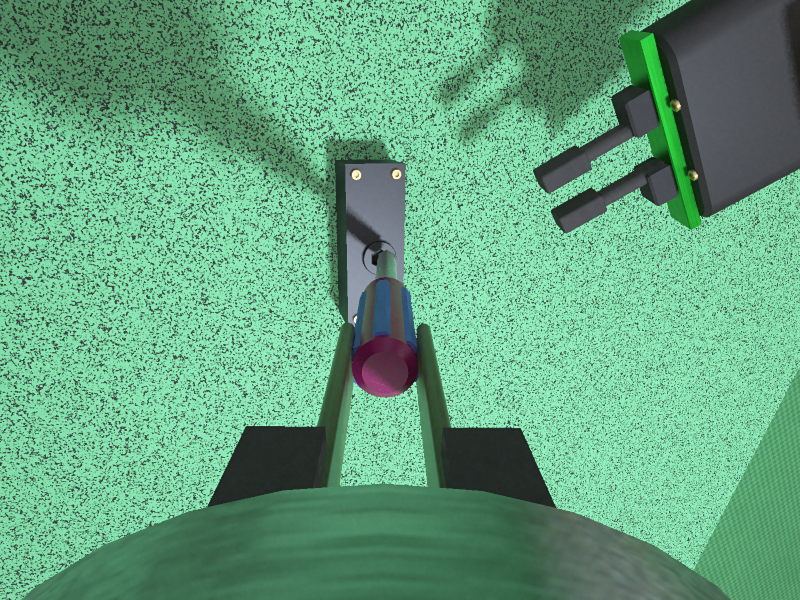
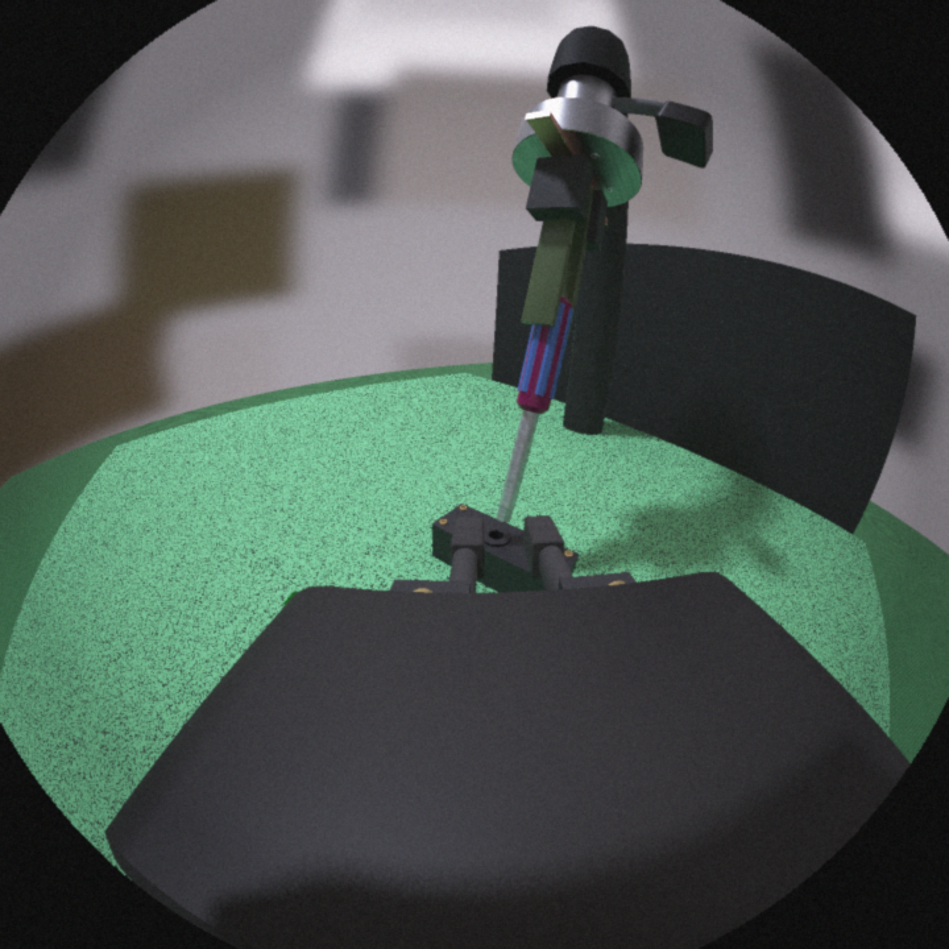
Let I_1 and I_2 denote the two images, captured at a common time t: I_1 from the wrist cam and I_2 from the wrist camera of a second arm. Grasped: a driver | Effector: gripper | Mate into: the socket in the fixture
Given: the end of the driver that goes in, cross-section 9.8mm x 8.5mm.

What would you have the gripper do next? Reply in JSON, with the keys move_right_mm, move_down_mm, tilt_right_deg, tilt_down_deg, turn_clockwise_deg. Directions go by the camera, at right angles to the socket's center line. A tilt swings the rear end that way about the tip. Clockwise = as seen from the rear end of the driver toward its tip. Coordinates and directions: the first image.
{"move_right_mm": -0.1, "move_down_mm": 3.4, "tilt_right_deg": 16, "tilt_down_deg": 1, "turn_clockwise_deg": 0}

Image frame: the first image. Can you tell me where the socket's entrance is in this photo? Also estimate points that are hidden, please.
(380, 258)

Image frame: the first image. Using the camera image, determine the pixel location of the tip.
(386, 258)

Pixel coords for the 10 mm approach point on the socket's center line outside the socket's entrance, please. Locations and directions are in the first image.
(385, 263)

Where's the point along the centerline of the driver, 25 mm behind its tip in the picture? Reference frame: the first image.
(386, 270)

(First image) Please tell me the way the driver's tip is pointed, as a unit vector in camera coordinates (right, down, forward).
[-0.02, -0.32, 0.95]

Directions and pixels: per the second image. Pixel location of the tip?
(502, 520)

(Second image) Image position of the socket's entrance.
(496, 534)

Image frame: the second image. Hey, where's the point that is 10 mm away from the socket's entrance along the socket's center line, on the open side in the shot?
(497, 521)

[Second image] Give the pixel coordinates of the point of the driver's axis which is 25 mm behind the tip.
(513, 481)

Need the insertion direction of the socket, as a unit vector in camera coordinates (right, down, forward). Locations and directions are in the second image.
[-0.04, 0.89, 0.46]

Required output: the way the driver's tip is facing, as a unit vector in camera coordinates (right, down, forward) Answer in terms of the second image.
[-0.22, 0.95, 0.24]

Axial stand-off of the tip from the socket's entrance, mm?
13 mm

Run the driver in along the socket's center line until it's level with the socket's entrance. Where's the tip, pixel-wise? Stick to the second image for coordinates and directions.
(500, 536)

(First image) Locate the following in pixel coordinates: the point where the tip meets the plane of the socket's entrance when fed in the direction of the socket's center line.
(380, 252)
